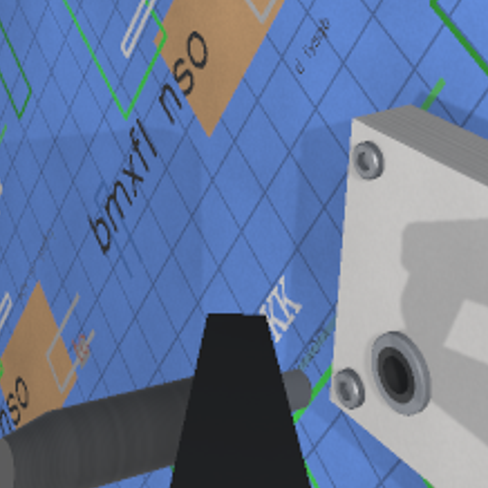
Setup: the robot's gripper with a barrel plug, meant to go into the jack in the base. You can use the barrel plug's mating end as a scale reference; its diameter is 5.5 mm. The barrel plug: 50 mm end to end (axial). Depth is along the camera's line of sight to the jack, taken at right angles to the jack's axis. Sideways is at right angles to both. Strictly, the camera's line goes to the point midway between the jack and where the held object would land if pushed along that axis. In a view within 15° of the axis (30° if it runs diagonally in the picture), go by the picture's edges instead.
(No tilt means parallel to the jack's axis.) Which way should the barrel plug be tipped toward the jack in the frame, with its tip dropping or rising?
rising
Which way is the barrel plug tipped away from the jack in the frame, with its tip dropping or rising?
dropping
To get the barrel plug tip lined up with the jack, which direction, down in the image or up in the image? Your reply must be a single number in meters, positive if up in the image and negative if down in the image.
-0.004
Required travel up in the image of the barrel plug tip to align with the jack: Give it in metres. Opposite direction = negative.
-0.004
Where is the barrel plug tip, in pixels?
(304, 387)
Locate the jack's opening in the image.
(395, 375)
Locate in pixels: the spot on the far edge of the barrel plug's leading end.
(297, 390)
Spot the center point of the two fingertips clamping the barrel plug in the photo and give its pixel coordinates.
(234, 388)
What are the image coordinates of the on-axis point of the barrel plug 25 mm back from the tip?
(168, 423)
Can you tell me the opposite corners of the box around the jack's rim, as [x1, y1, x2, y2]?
[383, 355, 408, 394]
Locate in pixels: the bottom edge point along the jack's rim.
(403, 394)
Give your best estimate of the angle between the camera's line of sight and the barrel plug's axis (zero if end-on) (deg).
54.1
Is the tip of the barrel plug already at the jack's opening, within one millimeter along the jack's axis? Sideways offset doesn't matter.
No
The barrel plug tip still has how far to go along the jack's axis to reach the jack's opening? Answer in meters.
0.020 m
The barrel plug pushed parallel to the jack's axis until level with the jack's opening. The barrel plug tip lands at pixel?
(392, 349)
